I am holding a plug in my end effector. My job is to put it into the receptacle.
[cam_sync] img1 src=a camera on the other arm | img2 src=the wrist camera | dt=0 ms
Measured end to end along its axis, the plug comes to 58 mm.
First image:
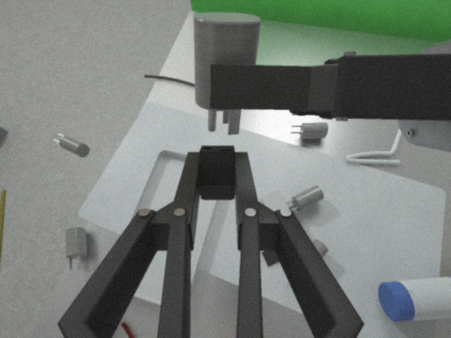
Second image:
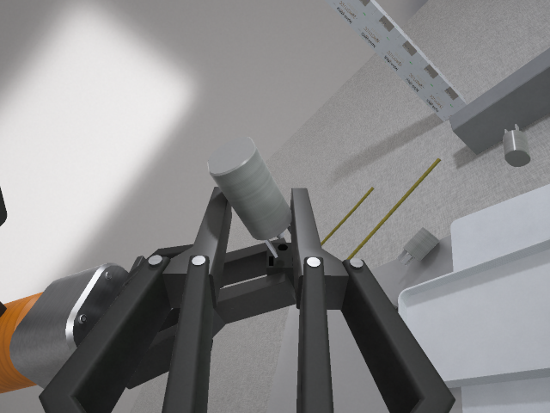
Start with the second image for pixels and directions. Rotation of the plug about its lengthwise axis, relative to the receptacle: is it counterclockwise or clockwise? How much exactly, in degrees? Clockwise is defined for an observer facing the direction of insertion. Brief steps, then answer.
Across its tip, its midline runs from (272, 248) to (295, 236)
Matched to the receptacle, that would run from (271, 246) to (296, 238)
So it's rolled about 15° counterclockwise
Answer: 15° counterclockwise
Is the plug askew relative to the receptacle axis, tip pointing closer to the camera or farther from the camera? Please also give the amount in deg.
3° farther
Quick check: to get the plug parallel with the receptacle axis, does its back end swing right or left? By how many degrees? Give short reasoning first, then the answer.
Tip at (283, 242)
50 mm back along its center line: (238, 168)
If it were straight, that would be at (282, 156)
The difference has a component of 44.3 px left
At about 2.25 px/mm, that's 44.3 / 2.25 = 19.7 mm
Its back end leans asin(19.7 / 50) = 23° that way, so its tip points right
Answer: 23° right
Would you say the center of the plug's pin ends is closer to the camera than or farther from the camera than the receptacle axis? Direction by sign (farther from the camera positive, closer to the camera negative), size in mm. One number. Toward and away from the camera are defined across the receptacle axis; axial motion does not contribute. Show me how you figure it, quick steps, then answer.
The second image: tip at (283, 242), receptacle at (282, 254)
The first image: tip at (221, 129), receptacle at (217, 148)
Let g be the gap along the axis, d the offset away from the second image's camera, and s the offset to the right in the second image
s ≈ 0.6 mm
In the second image it looks 6.4 mm out along the axis: 0.74 g + 0.68 d = 6.4
In the first image it looks 2.6 mm across the axis (right is positive): -1.0 d + 0.03 s = 2.6
Solving: g = 11.0 mm, d = -2.6 mm
Answer: -2.6
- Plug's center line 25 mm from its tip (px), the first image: (224, 87)
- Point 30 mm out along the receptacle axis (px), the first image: (217, 95)
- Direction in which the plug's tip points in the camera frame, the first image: [-0.05, 0.77, 0.63]
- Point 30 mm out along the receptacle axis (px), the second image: (282, 210)
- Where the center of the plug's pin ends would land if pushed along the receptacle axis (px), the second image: (284, 257)
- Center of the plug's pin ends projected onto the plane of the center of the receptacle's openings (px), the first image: (221, 148)
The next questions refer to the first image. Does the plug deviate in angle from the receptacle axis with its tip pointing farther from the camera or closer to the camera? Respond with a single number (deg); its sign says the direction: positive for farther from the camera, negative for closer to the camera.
23
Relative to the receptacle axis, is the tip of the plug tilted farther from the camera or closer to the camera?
Farther
